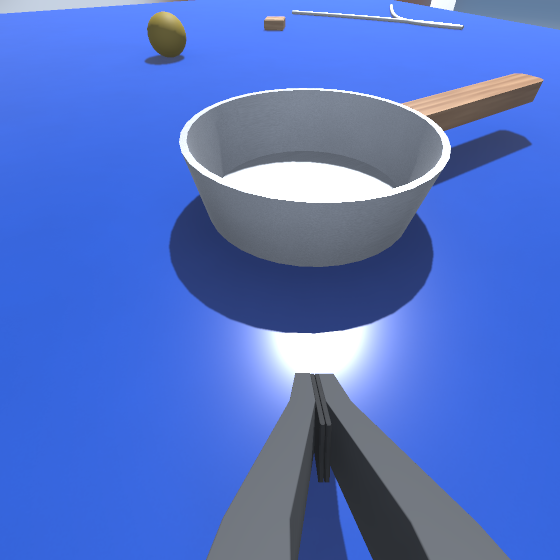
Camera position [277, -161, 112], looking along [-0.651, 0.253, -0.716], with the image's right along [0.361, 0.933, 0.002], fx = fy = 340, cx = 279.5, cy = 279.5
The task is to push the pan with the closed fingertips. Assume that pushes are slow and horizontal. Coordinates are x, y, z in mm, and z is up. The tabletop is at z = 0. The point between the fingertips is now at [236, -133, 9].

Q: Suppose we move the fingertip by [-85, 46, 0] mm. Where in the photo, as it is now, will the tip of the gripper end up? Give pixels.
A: [324, 217]

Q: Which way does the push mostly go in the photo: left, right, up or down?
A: up

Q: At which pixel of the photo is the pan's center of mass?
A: [326, 171]

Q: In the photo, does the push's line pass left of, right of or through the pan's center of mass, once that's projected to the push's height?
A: Through it

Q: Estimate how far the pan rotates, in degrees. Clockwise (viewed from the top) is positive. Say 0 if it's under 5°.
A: 0
